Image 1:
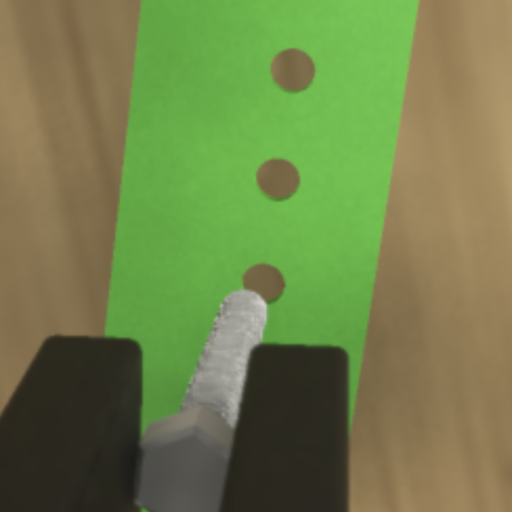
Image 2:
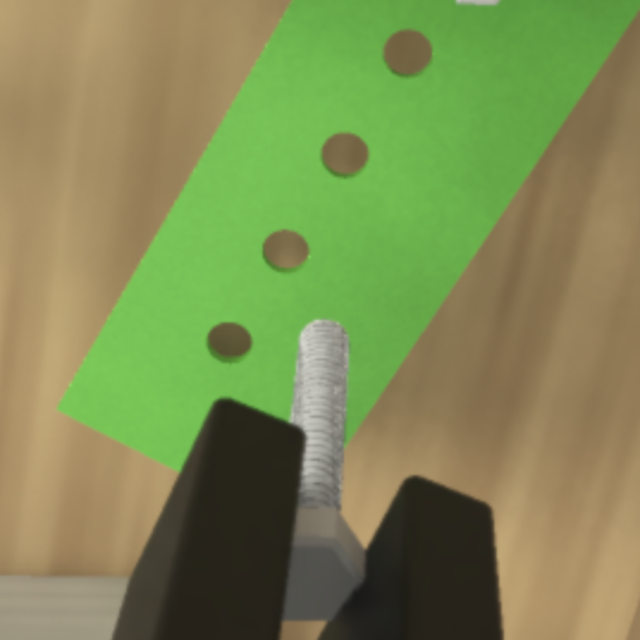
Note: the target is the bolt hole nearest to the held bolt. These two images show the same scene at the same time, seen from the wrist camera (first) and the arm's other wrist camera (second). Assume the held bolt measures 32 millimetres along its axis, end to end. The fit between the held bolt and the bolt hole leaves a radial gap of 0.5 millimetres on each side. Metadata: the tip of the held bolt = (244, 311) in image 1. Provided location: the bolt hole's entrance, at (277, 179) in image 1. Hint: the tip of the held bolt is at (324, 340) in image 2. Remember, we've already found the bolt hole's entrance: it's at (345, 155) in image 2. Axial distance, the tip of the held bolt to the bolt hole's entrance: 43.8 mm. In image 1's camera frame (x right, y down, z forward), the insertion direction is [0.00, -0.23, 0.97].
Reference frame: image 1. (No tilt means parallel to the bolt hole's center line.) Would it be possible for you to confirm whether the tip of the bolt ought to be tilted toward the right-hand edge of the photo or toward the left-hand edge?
It ought to be tilted toward the left-hand edge.
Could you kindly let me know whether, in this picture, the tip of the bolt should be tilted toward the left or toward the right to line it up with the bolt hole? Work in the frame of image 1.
The tip should be tilted toward the left.
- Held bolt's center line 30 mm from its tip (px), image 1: (190, 472)
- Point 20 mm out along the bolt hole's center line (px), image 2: (336, 224)
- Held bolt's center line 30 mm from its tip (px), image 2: (306, 568)
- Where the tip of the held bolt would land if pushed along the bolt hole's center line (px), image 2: (347, 161)
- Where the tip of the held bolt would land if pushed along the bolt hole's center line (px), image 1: (273, 175)
